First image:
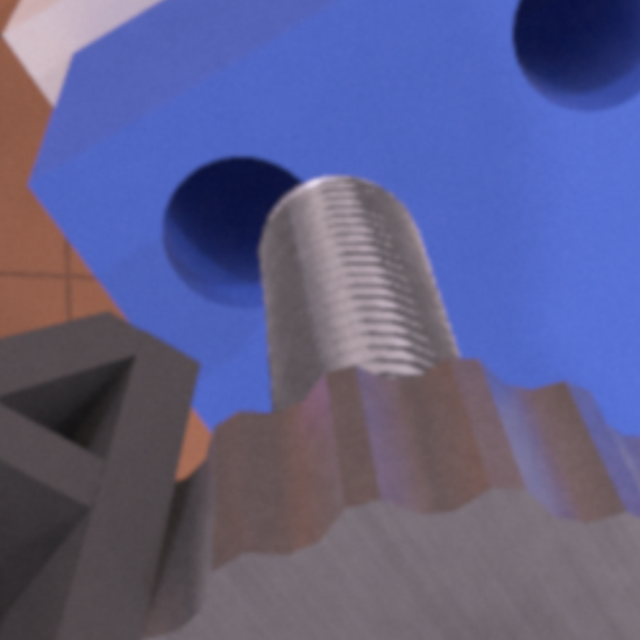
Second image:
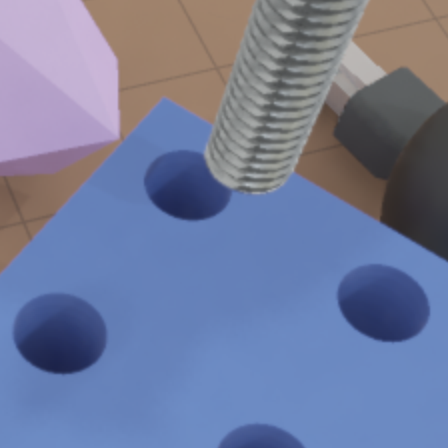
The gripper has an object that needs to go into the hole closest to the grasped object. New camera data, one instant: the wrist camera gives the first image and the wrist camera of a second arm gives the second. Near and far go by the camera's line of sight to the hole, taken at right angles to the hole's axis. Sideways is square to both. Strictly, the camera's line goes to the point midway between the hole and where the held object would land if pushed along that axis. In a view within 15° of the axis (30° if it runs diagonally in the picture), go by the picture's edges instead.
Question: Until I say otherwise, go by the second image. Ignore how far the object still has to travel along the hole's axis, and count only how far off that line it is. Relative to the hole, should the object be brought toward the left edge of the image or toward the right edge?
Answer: It should be brought toward the left edge.

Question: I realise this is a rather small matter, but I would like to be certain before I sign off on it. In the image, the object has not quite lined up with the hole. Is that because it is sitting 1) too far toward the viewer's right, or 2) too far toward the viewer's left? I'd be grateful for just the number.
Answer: 1

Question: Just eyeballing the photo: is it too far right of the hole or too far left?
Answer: It's too far right.

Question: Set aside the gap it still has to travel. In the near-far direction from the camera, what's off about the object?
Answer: It's too near the camera.

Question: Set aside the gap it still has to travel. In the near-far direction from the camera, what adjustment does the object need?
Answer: Move it farther from the camera.
